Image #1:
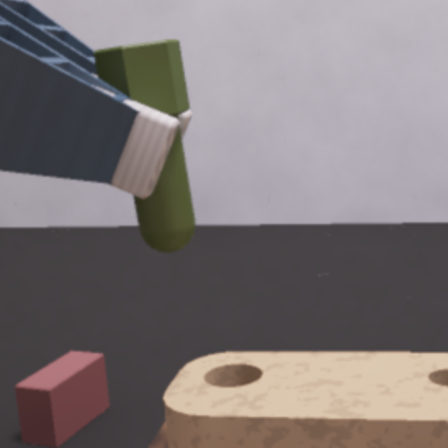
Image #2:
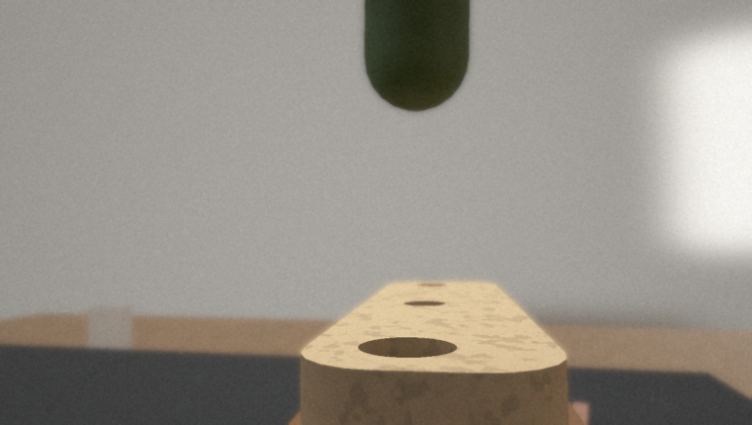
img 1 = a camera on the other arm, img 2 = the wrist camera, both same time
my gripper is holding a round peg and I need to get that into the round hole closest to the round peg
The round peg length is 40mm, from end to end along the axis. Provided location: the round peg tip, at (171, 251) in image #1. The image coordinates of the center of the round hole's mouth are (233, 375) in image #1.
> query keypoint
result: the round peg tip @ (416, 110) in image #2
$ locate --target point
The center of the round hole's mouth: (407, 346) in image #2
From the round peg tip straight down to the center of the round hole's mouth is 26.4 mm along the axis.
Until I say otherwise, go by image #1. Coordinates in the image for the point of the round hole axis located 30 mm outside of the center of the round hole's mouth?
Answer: (221, 229)
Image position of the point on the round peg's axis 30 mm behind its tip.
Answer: (145, 96)
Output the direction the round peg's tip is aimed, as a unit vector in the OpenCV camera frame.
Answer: [0.14, 0.97, 0.20]
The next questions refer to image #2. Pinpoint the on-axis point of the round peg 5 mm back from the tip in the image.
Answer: (416, 61)
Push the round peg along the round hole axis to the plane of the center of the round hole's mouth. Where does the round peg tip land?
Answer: (419, 366)
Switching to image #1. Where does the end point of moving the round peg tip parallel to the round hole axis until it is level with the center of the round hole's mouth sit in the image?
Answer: (183, 378)
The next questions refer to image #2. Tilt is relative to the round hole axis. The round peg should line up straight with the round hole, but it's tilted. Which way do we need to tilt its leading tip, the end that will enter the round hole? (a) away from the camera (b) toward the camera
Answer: b
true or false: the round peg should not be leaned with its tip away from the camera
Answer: true
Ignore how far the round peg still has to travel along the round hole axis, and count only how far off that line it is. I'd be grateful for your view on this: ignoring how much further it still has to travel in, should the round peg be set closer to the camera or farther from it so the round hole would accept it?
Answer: farther
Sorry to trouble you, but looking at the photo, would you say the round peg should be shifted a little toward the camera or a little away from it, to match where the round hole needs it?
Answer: away
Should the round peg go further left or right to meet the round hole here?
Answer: left
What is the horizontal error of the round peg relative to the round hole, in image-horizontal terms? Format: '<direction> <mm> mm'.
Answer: right 1.3 mm
